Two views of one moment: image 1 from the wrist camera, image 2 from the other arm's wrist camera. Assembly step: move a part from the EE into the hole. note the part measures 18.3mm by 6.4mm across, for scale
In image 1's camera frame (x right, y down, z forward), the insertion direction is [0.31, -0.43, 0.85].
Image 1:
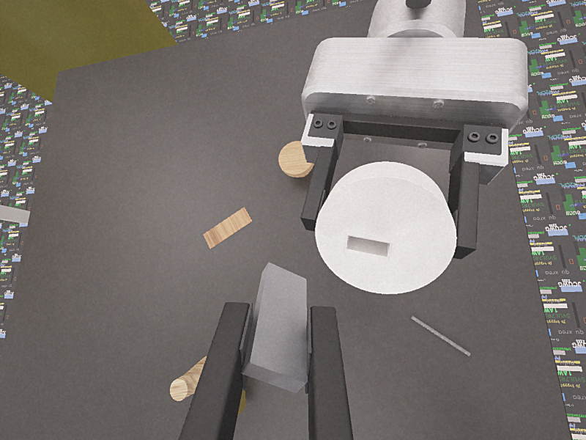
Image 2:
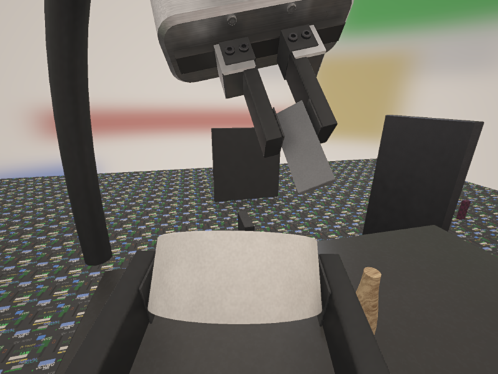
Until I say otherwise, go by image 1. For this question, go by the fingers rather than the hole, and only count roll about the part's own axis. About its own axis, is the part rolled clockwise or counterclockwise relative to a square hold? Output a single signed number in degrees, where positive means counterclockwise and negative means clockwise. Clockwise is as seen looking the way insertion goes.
-26
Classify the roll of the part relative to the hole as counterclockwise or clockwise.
clockwise
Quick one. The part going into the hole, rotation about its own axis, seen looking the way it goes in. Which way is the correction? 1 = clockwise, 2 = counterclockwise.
2
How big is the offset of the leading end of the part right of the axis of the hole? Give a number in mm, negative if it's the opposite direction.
-30.4
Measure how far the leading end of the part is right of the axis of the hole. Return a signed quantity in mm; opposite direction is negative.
-30.4
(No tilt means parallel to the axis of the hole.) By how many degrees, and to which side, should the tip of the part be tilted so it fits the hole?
16° to the right
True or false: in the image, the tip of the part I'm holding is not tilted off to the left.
False
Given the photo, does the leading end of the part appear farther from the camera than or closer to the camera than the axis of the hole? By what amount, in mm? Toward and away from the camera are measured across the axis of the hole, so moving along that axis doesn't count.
11.5 mm farther
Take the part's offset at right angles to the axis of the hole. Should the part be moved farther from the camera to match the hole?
No
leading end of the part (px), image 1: (284, 275)
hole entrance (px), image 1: (367, 247)
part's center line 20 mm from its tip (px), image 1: (281, 310)
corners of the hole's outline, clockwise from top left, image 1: (347, 236), (390, 244), (387, 258), (345, 250)
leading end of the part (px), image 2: (317, 187)
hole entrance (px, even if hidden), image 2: (250, 242)
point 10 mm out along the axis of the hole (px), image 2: (251, 219)
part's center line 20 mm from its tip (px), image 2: (303, 151)
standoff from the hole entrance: 27.2 mm
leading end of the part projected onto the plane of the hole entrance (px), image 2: (321, 244)
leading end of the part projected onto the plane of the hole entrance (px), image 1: (302, 243)
